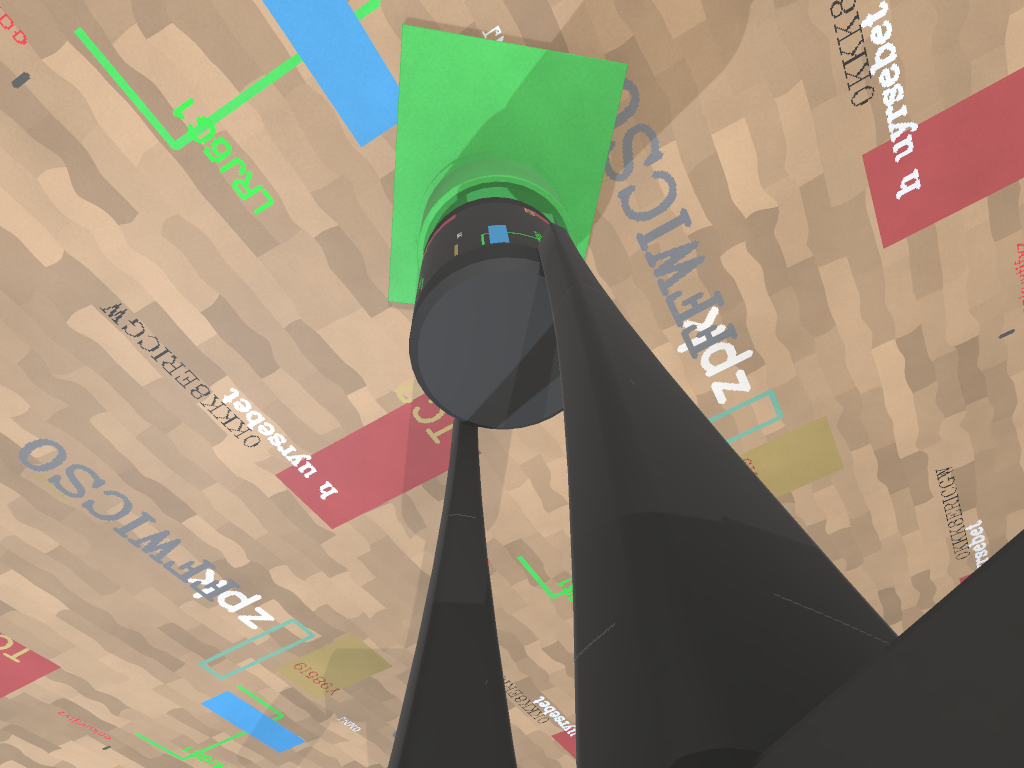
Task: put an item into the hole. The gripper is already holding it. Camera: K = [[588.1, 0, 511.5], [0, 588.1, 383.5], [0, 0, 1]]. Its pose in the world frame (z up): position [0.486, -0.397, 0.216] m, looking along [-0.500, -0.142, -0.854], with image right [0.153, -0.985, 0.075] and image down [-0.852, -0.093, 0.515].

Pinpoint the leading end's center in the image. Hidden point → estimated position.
(495, 268)

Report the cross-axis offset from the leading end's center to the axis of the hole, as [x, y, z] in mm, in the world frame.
[-2.2, -2.1, 0.0]

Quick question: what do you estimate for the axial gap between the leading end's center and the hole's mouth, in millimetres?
16.1

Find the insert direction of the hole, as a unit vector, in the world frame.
[0.00, 0.00, -1.00]

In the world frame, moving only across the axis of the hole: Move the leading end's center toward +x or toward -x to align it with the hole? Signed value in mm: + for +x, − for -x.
-2.2

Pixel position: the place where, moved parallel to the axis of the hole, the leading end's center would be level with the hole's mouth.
(492, 251)

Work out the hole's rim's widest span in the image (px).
136

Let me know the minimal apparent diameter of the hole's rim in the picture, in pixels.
131

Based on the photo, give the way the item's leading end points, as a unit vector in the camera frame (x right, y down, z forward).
[-0.07, -0.52, 0.85]

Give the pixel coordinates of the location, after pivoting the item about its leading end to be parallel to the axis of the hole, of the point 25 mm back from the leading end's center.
(499, 301)

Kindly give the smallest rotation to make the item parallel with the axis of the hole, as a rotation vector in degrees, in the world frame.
[0, 0, 0]

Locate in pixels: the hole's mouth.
(497, 258)

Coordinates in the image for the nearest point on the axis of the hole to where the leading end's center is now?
(500, 276)

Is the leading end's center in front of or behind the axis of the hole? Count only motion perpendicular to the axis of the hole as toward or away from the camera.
in front

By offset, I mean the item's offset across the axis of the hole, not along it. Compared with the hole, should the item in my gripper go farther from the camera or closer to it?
It should go farther from the camera.

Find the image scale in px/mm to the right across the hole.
3.1

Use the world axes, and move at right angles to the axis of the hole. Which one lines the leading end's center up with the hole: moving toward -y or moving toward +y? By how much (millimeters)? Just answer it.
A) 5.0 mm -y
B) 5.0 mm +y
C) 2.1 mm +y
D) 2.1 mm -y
D
